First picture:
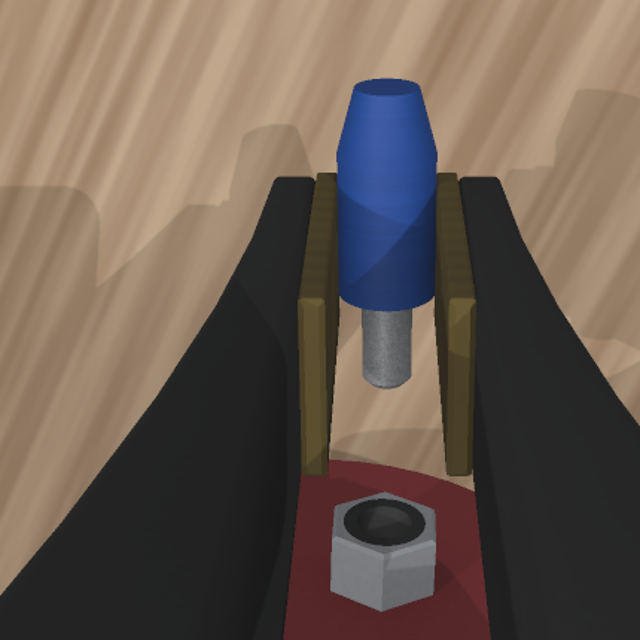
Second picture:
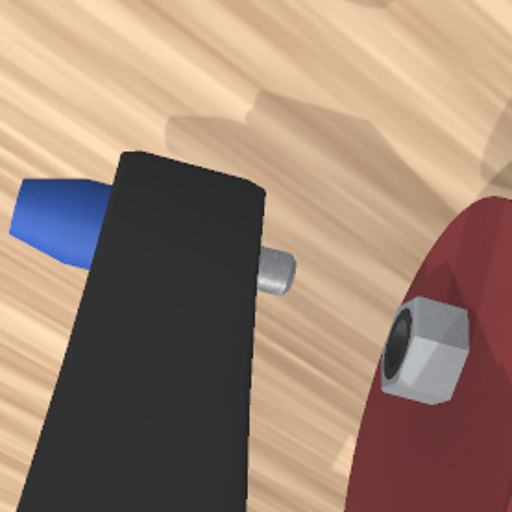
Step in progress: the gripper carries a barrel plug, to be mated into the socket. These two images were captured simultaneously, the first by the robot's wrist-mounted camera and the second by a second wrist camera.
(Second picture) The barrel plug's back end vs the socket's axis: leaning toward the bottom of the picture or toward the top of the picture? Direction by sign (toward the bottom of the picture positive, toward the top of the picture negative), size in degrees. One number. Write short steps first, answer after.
Tip at (291, 276)
30 mm back along its center line: (50, 214)
If it were straight, that would be at (52, 208)
The difference has a component of 6.7 px toward the bottom of the picture
At about 8.42 px/mm, that's 6.7 / 8.42 = 0.8 mm
Its back end leans asin(0.8 / 30) = 2° that way, so its tip points toward the top of the picture
=> +2
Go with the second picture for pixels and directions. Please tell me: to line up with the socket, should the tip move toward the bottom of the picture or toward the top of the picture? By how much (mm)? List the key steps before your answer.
Tip at (291, 276), socket at (397, 343)
Gap along the axis ≈ 14.1 mm
Pushed straight in, it lands at (397, 306)
Its miss has a component of 35.9 px toward the top of the picture
Scale that way ≈ 8.02 px/mm
Offset = 35.9 / 8.02 = 4.5 mm
=> 4.5 mm down
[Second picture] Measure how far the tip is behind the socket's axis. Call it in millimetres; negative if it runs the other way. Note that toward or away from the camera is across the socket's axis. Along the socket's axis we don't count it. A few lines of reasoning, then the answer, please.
The second picture: tip at (291, 276), socket at (397, 343)
The first picture: tip at (386, 380), socket at (384, 521)
Let g be the gap along the axis, d the offset away from the second picture's camera, and s the offset downward in the second picture
s ≈ -4.5 mm
In the second picture it looks 14.8 mm out along the axis: 0.96 g + 0.28 d = 14.8
In the first picture it looks -0.4 mm across the axis (right is positive): -0.73 d - 0.68 s = -0.4
Solving: g = 14.0 mm, d = 4.7 mm
=> +4.7
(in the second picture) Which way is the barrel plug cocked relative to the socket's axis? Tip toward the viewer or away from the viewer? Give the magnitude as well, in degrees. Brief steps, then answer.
If it were straight, the barrel plug would be seen about 79° from end-on
It's seen about 81° from end-on
Its back end leans 81 - 79 = 2° away from the viewer, so its tip points toward the viewer
=> 2° toward
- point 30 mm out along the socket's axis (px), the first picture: (394, 273)
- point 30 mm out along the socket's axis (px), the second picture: (160, 278)
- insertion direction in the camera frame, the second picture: [0.93, 0.27, 0.23]
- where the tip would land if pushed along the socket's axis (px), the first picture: (382, 490)
